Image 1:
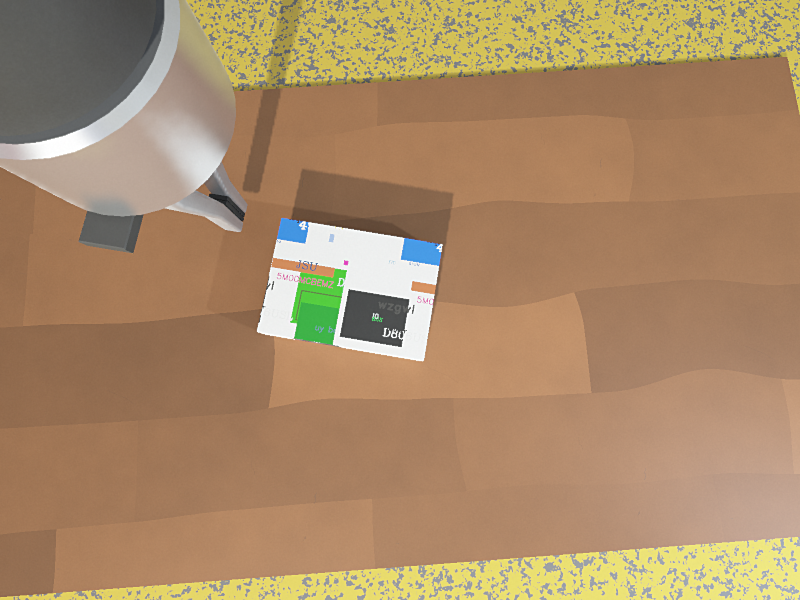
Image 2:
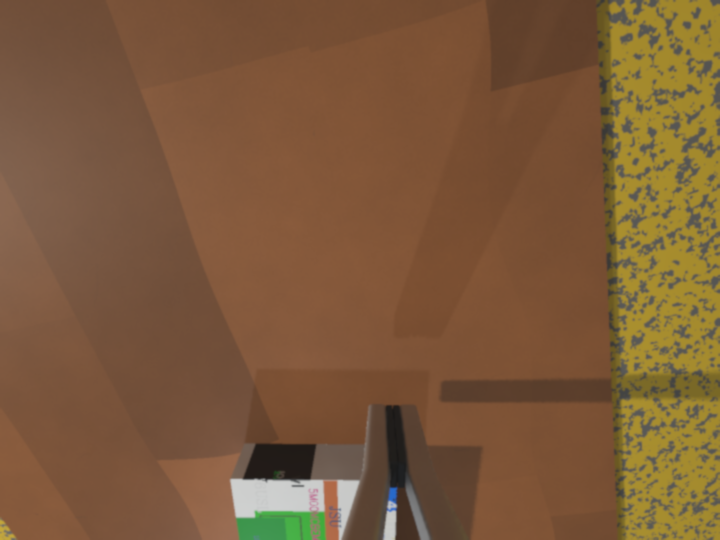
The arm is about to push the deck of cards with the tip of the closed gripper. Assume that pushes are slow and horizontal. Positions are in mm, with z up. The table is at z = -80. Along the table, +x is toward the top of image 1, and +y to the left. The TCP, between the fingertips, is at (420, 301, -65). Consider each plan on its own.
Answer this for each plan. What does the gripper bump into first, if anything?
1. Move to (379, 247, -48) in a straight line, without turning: Nothing
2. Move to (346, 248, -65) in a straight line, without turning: The deck of cards
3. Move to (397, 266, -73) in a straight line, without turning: The deck of cards
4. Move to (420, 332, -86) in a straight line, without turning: The table
